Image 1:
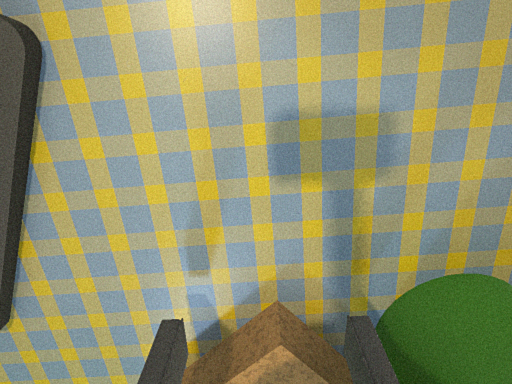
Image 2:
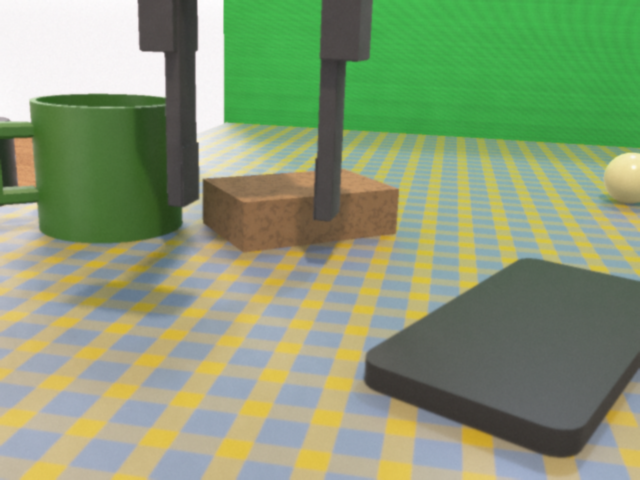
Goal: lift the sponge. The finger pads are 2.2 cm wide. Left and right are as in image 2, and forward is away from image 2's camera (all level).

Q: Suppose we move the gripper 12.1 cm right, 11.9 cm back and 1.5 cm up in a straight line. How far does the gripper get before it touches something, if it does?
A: All the way
